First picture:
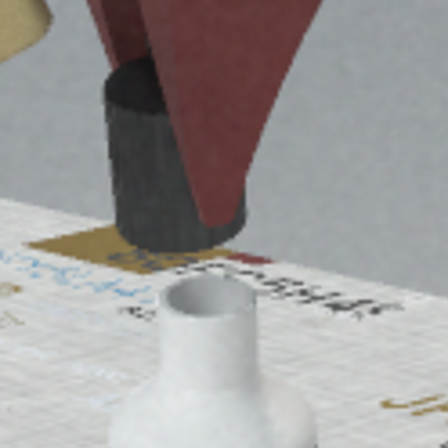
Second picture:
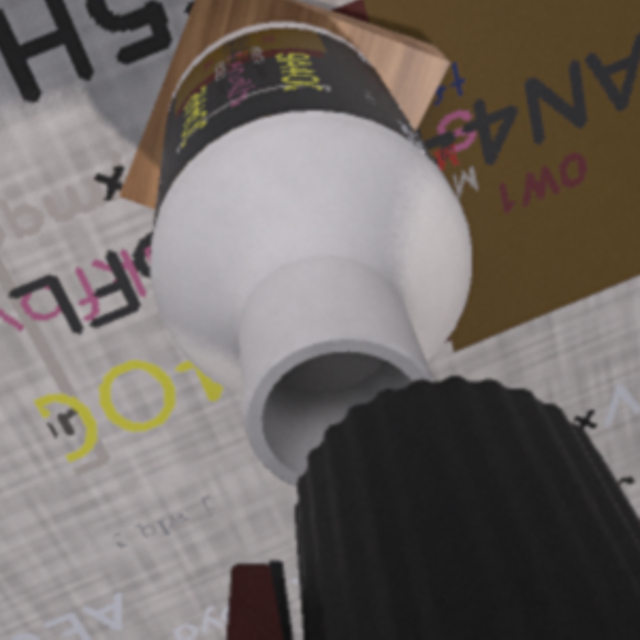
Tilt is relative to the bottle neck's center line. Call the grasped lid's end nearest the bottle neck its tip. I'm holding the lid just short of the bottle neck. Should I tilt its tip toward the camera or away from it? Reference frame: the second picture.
Toward the camera.
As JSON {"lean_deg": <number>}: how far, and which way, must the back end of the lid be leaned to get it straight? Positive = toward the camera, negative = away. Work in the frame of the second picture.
{"lean_deg": -4}
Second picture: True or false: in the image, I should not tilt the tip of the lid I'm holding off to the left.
False
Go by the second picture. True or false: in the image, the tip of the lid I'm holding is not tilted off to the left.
True
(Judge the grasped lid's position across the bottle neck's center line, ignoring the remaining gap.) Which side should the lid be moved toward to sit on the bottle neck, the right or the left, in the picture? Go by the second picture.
left
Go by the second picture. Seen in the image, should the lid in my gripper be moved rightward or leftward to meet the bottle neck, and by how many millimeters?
Leftward, 6 mm
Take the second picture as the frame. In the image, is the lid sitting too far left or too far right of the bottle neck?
Right
